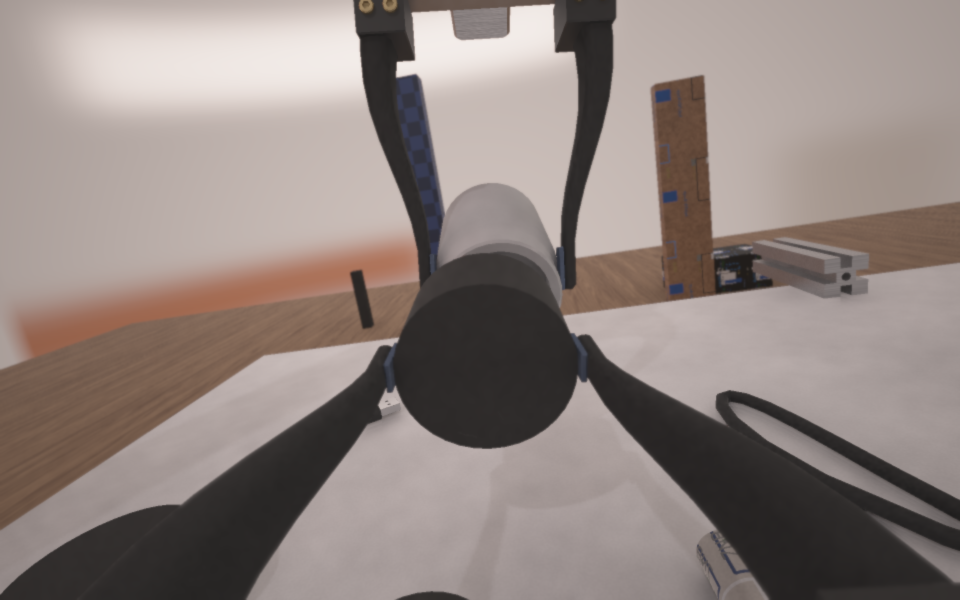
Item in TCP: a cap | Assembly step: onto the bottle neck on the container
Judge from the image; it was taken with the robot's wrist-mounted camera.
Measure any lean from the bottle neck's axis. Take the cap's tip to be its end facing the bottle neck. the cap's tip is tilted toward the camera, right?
no
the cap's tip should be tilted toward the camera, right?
yes
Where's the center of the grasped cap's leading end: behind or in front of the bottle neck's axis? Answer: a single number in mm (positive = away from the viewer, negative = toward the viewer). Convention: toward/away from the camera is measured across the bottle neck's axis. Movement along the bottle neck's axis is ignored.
1.6
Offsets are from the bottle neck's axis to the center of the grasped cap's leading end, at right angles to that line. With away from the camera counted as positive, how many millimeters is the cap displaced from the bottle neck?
1.6 mm
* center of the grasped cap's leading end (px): [485, 325]
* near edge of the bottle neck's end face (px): [495, 243]
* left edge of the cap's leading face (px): [412, 331]
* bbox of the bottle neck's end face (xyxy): [439, 243, 559, 349]
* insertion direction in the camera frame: [-0.02, -0.46, 0.89]
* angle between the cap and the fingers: 5 degrees
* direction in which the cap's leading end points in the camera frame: [0.01, -0.33, 0.94]
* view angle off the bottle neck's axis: 28 degrees
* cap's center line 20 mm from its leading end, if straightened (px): [487, 360]
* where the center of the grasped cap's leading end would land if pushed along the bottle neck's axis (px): [484, 305]
